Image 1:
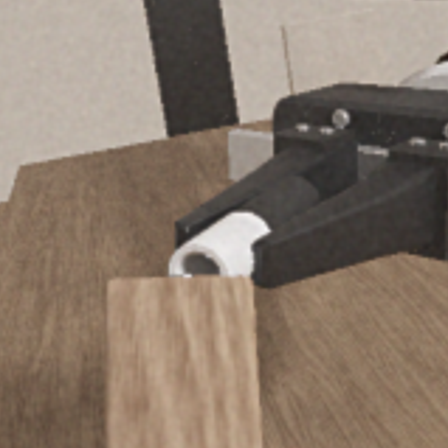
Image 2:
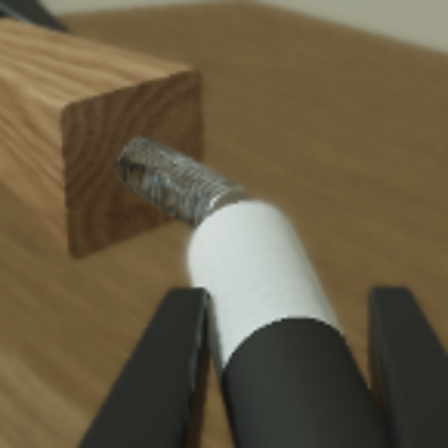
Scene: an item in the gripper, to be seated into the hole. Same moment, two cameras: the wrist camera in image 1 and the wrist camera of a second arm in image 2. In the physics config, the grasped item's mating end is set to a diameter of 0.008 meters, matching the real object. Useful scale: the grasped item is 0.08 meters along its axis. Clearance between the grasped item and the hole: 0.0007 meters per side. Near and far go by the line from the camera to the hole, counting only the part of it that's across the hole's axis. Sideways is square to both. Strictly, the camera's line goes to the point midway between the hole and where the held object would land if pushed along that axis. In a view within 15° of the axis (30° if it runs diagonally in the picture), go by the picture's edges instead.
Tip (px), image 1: (178, 291)
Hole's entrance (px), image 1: (198, 276)
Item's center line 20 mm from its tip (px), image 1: (180, 339)
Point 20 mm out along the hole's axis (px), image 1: (149, 314)
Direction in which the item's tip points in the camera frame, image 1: [-0.02, -0.20, 0.98]
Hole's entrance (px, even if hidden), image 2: (243, 252)
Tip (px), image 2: (230, 216)
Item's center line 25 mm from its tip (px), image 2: (128, 155)
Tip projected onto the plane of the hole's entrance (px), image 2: (243, 252)
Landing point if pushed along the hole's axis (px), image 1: (198, 276)
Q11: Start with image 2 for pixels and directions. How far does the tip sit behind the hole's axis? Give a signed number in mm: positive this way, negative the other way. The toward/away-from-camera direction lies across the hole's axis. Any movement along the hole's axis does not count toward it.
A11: 0.0
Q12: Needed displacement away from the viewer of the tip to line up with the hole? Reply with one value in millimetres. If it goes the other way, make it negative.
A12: 0.0
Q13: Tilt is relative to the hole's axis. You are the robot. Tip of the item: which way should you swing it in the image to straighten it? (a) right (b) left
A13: b
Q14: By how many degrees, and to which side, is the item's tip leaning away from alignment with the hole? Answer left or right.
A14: 26 degrees, right
